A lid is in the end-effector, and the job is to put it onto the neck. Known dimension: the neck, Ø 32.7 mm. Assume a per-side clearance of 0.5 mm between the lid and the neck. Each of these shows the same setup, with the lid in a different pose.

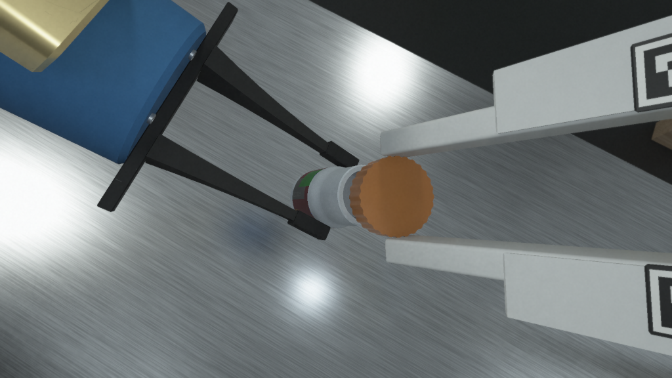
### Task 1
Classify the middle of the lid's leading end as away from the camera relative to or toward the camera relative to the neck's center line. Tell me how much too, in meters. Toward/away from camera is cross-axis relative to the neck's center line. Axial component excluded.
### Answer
away, 0.0018 m
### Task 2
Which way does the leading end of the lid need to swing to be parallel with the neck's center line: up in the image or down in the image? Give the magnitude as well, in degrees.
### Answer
up, 1°
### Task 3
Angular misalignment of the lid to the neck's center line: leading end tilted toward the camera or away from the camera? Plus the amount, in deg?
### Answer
away, 13°

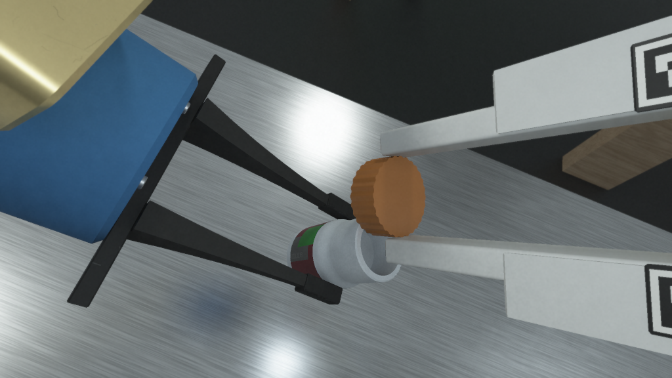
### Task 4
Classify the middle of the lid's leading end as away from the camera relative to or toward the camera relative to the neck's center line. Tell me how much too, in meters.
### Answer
away, 0.0025 m
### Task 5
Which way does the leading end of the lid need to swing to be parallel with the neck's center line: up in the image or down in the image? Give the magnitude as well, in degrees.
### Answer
down, 11°

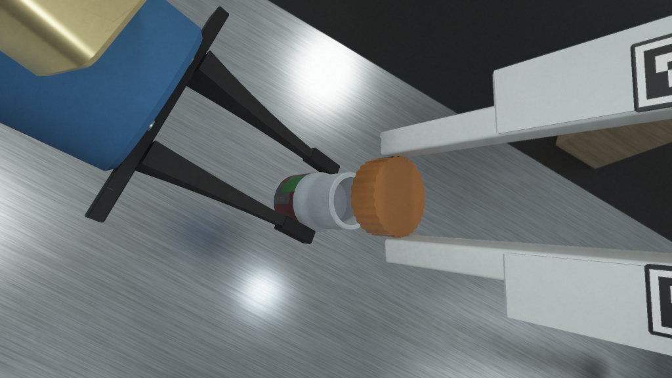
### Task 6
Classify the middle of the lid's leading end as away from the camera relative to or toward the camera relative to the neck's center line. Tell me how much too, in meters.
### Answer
toward, 0.0072 m
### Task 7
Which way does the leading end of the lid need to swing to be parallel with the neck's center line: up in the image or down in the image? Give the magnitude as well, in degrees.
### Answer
0°
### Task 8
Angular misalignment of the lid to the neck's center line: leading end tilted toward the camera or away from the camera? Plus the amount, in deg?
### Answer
toward, 1°
